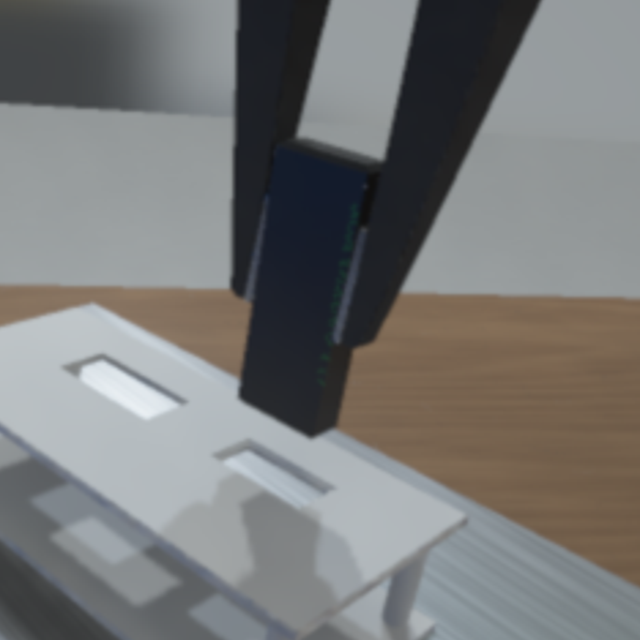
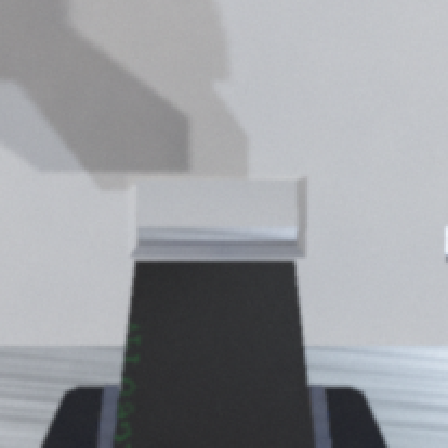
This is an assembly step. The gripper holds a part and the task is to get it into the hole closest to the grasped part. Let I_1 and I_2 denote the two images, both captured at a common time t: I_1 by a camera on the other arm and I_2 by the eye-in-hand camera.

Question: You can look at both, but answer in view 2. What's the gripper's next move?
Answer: It's lined up and straight, so push it straight in.
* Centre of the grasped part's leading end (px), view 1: [285, 417]
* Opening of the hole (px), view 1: [273, 471]
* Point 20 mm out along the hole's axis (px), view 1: [291, 371]
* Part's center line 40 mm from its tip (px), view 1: [327, 190]
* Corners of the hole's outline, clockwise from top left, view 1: [217, 455], [249, 441], [330, 487], [299, 504]
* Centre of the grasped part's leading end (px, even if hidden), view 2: [214, 281]
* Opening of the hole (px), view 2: [217, 217]
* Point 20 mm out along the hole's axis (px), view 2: [217, 337]
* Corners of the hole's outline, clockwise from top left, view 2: [135, 183], [299, 183], [298, 250], [136, 250]
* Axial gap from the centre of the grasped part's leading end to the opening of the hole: 11.1 mm
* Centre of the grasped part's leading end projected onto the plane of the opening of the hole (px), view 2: [214, 219]
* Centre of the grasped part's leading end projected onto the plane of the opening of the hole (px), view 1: [275, 471]
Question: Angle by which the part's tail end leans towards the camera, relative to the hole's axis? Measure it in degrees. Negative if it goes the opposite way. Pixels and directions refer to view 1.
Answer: 0
